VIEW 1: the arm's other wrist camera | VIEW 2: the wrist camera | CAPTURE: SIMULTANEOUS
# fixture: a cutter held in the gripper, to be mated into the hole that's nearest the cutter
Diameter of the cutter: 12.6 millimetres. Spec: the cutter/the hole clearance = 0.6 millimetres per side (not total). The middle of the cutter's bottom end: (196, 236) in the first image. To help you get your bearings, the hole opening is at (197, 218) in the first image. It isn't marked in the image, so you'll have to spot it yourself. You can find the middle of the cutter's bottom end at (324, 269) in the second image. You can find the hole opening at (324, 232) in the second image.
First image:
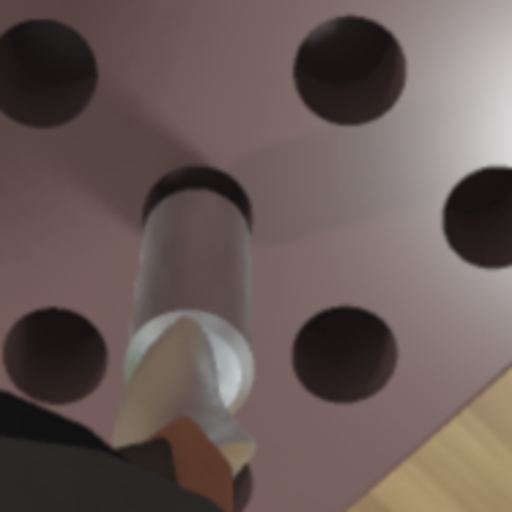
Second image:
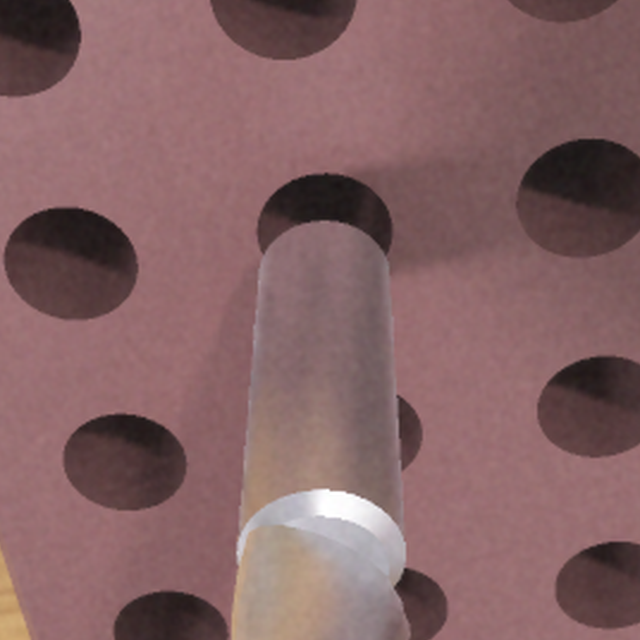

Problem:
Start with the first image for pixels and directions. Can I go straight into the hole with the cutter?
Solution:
Yes. It's lined up and straight, so guide it straight in.
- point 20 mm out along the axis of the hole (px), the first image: (193, 274)
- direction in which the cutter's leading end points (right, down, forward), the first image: [0.00, -0.42, 0.91]
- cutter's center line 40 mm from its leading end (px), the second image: (321, 566)
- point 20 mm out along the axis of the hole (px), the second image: (325, 350)
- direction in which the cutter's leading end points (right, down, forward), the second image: [0.01, -0.49, 0.87]
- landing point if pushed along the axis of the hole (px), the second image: (324, 232)
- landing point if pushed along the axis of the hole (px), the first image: (197, 218)
